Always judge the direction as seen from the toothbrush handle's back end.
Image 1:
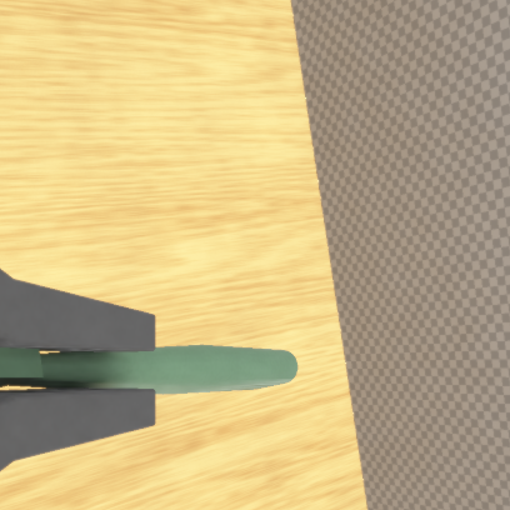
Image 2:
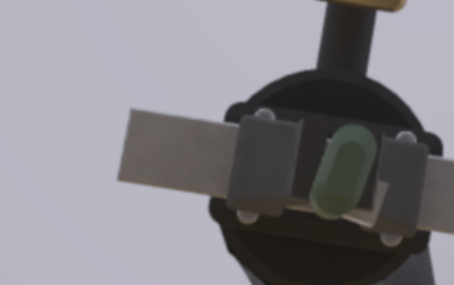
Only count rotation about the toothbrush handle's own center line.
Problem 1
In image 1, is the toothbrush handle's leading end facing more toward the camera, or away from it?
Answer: Away
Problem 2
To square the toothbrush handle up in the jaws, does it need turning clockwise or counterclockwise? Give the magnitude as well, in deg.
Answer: Clockwise, 11 deg
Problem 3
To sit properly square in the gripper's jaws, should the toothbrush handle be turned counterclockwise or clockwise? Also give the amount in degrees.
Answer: Clockwise, 11 deg
